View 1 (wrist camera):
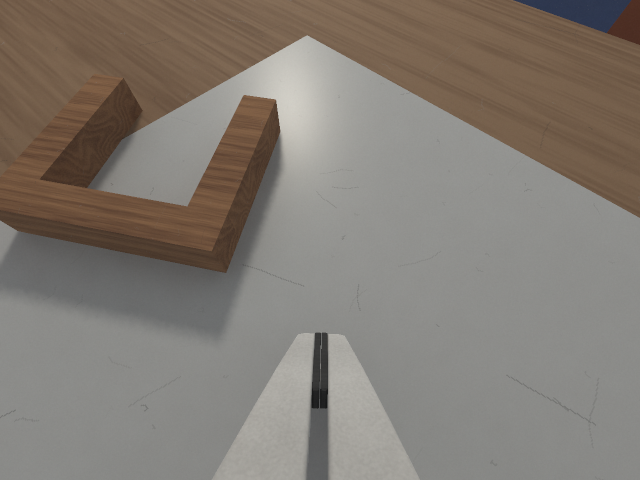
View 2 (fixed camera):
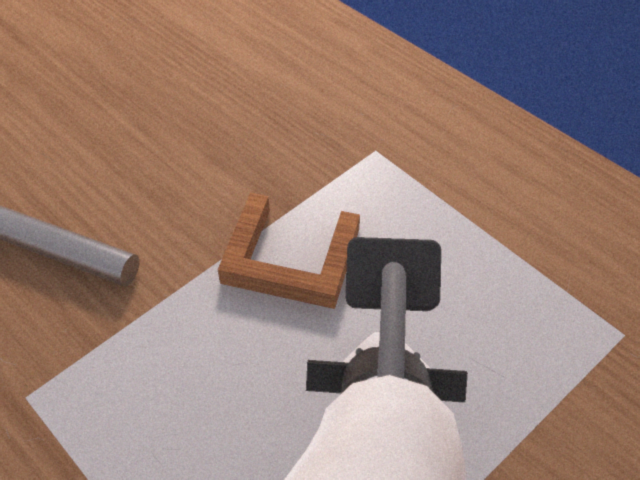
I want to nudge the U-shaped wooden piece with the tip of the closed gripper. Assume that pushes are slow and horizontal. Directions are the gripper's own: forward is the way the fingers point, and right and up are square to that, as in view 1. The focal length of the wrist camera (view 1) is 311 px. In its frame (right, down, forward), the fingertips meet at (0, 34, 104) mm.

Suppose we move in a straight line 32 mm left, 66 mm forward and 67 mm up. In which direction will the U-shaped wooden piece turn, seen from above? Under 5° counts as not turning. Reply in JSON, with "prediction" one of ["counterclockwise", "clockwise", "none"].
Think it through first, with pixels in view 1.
The push goes from (321, 340) to (260, 137).
In view 1, it goes mostly up.
The center of mass is at (143, 177).
The push's line passes right of the center of mass.
Pushing up, right of the center of mass, turns it counterclockwise.
Answer: {"prediction": "counterclockwise"}
